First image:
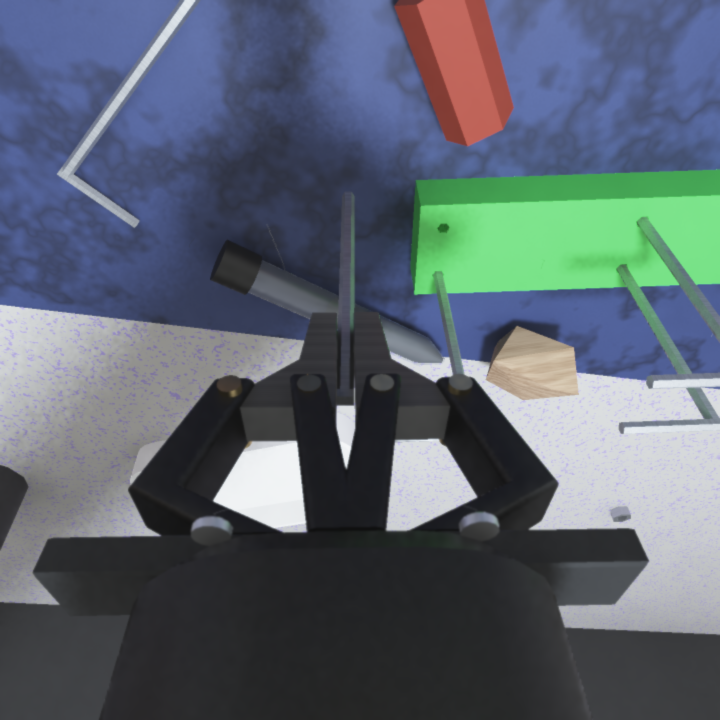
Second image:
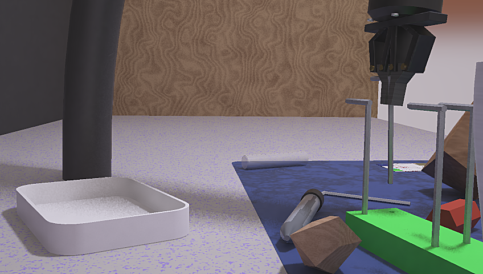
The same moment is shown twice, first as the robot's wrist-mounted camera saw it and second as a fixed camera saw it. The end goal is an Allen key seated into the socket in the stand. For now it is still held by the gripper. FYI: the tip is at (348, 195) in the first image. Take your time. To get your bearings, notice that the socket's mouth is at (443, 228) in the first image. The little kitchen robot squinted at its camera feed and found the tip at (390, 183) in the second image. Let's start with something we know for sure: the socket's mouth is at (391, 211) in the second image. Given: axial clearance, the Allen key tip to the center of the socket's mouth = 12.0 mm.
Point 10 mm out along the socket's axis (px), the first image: (447, 244)
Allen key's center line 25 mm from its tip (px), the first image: (347, 243)
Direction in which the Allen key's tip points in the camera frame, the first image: [-0.01, -0.76, 0.65]
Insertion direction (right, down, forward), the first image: [-0.03, -0.74, 0.67]
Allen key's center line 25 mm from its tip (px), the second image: (390, 150)
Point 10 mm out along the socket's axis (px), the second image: (392, 197)
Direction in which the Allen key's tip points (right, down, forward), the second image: [0.02, 1.00, 0.09]
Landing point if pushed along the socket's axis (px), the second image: (389, 199)
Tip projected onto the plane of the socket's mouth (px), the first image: (347, 176)
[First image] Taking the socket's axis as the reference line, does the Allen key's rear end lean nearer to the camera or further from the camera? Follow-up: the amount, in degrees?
Further, 1°
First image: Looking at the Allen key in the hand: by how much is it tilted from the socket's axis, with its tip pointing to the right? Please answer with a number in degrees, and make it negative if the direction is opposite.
2
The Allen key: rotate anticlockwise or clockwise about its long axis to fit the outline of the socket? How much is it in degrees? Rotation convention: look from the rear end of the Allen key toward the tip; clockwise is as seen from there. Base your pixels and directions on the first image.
Anticlockwise, 2°
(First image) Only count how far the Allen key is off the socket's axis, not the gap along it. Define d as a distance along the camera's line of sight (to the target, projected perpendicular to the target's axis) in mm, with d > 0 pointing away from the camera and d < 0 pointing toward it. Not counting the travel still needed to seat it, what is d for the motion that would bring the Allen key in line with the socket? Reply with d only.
26.2
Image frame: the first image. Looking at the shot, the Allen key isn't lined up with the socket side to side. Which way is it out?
Left
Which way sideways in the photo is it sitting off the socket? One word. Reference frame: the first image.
left
